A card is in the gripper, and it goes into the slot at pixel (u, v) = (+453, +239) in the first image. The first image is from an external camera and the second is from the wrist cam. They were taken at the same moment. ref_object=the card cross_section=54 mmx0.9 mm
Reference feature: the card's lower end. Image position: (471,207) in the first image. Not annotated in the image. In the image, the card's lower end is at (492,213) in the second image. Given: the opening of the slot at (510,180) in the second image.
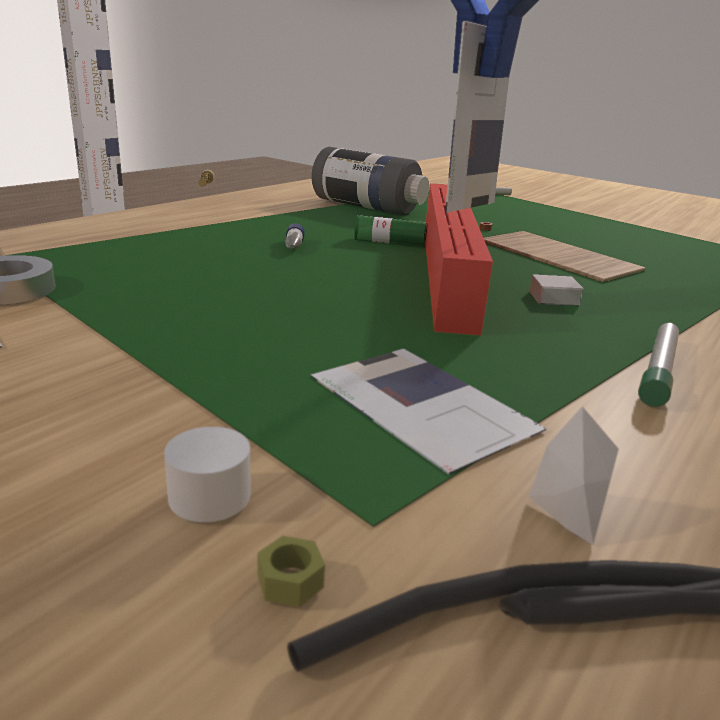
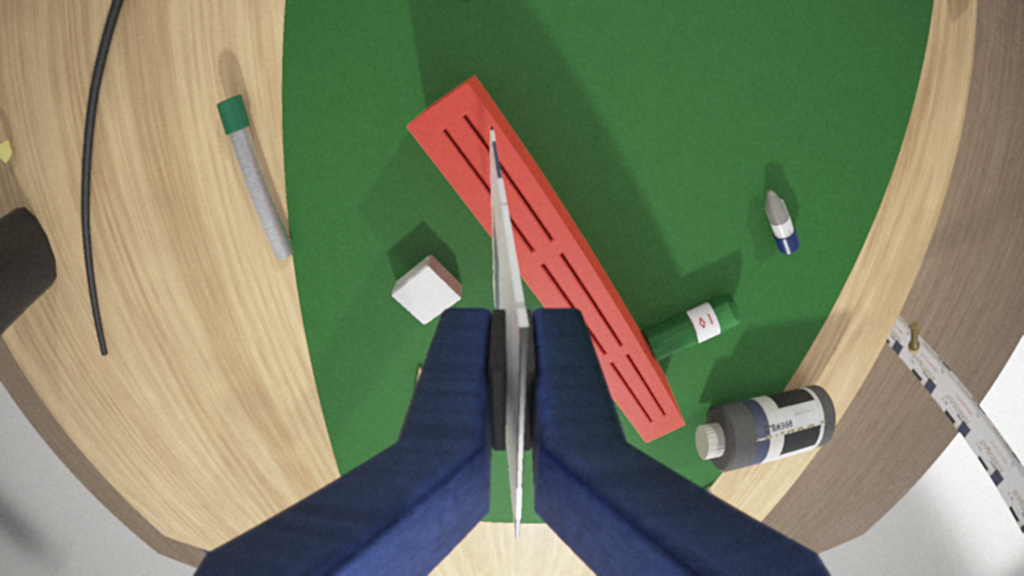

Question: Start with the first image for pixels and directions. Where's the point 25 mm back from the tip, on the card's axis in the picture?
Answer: (476,158)
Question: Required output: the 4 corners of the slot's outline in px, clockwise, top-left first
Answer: (448,228), (451,228), (457,253), (455,253)
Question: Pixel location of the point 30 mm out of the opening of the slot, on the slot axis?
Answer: (460,184)
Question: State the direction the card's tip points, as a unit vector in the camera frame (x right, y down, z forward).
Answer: [-0.04, 0.93, 0.38]
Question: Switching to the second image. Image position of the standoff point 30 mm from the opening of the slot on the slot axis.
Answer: (513,214)
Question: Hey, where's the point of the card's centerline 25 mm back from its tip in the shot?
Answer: (496,254)
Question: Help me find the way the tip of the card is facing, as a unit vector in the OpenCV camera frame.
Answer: [-0.08, -0.57, 0.82]
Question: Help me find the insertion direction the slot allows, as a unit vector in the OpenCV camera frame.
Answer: [-0.03, -0.54, 0.84]
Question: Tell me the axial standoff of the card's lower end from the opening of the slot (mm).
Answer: 18.1
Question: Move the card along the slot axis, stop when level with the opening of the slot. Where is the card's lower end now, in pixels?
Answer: (493,193)
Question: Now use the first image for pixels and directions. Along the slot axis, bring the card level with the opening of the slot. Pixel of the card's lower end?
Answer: (466,240)
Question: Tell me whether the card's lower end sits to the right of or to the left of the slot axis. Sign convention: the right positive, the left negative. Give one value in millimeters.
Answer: +7.3
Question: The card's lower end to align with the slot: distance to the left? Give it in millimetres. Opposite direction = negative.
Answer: +7.3
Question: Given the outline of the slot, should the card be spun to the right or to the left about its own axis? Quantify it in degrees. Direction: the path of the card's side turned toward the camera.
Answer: 33 degrees right
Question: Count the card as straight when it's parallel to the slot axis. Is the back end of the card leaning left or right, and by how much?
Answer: Left, 2°
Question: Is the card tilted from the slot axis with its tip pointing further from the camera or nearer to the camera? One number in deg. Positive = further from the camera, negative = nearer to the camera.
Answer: -3
